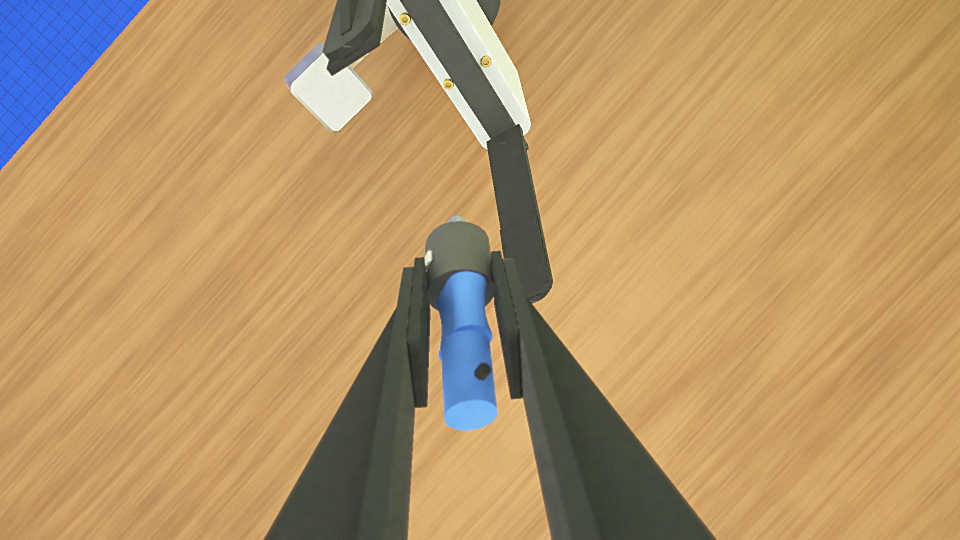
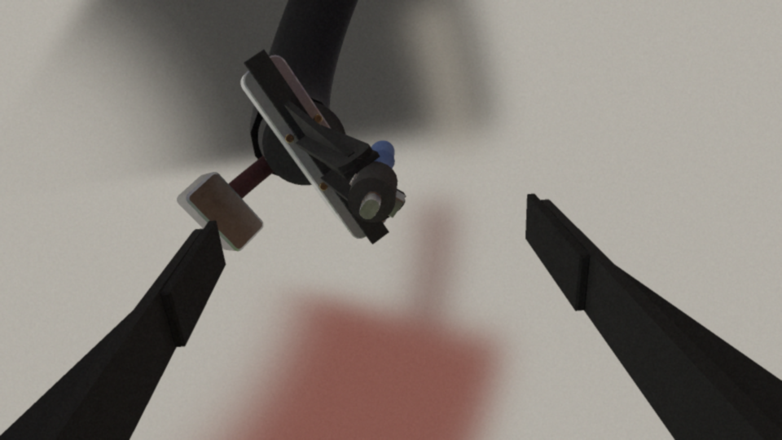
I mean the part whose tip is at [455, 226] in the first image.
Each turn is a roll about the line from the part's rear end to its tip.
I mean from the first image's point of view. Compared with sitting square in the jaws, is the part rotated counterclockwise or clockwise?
clockwise
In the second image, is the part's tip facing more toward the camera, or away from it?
toward
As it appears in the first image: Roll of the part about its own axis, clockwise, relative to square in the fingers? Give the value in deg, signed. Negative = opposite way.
26
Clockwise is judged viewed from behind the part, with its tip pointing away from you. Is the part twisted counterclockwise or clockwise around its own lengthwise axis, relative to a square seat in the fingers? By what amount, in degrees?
clockwise, 26 deg
